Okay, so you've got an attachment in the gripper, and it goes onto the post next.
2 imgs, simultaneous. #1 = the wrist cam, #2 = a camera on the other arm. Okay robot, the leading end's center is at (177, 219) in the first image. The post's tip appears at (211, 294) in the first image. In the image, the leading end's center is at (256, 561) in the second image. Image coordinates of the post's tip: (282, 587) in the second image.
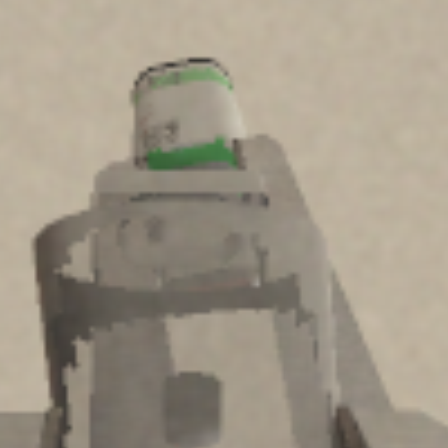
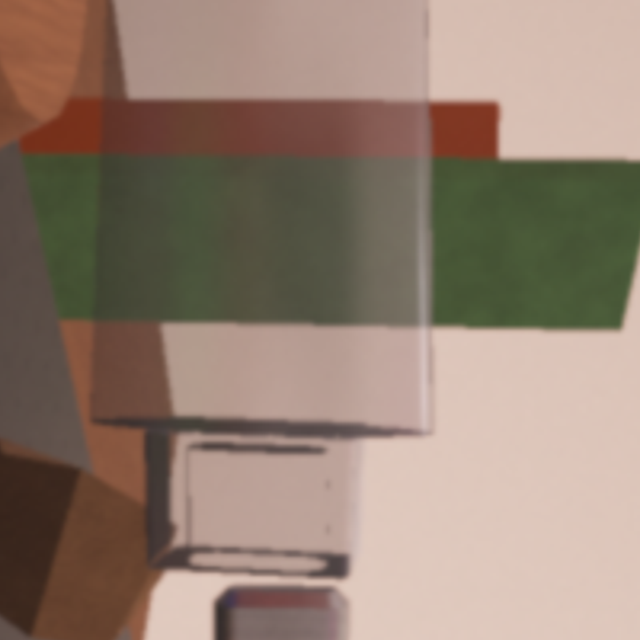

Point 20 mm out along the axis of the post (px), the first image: (219, 349)
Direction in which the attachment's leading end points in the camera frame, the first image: [-0.03, -0.29, 0.96]
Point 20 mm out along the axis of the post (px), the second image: (288, 324)
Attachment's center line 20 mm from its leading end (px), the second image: (259, 315)
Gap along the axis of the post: 0.1 mm
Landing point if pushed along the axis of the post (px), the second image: (256, 562)
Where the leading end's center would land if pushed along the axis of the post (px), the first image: (177, 219)
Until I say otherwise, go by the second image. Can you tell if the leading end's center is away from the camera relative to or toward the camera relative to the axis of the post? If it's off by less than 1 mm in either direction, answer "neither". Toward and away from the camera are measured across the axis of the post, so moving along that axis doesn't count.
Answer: Away
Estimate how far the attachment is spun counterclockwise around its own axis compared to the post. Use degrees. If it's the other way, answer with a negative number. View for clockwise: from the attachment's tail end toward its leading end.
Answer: -11
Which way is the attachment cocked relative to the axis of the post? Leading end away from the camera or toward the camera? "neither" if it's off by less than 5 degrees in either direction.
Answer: neither
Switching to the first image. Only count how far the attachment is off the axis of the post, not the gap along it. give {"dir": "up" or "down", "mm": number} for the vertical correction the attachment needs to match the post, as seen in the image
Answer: {"dir": "down", "mm": 8.1}
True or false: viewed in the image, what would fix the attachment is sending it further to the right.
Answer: True
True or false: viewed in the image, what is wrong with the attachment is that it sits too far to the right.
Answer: False
